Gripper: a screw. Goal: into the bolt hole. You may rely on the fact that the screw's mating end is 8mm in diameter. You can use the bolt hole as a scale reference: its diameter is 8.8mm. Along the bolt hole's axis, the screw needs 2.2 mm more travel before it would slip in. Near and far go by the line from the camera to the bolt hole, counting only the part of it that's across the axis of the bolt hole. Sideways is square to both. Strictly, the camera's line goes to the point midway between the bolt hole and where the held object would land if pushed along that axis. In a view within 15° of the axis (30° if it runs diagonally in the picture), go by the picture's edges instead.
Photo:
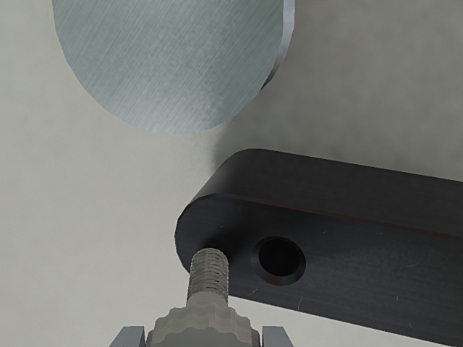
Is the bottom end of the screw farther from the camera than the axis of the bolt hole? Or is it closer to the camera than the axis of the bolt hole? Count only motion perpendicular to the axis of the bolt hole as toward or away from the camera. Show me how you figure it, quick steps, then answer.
Tip at (209, 263), bolt hole at (277, 261)
Gap along the axis ≈ 2.2 mm
Pushed straight in, it lands at (212, 258)
Its miss has a component of 25.9 px farther from the camera
Scale that way ≈ 4.04 px/mm
Offset = 25.9 / 4.04 = 6.4 mm
Answer: Farther

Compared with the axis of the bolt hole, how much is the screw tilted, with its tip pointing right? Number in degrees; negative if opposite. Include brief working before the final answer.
Tip at (209, 263)
20 mm back along its center line: (205, 327)
If it were straight, that would be at (175, 320)
The difference has a component of 29.7 px right
At about 5.72 px/mm, that's 29.7 / 5.72 = 5.2 mm
Its back end leans asin(5.2 / 20) = 15° that way, so its tip points left
Answer: -15

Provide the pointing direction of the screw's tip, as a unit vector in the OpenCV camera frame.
[0.00, -0.40, 0.92]

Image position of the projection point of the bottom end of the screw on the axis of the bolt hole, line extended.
(275, 266)

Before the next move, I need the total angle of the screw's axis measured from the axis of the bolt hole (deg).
15
